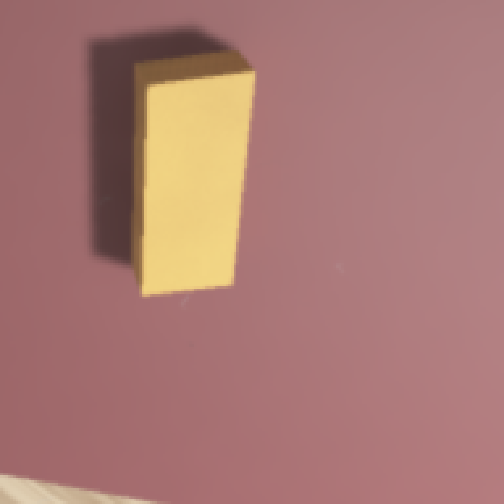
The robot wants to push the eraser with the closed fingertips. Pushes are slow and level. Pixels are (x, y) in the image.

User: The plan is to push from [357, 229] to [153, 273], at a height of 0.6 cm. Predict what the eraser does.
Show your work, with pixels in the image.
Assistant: In the image, it goes mostly left.
The center of mass is at [186, 180].
The push's line passes below the center of mass.
Pushing left, below the center of mass, turns it clockwise.
Answer: It slides, and turns clockwise by about 40° (seen from above).
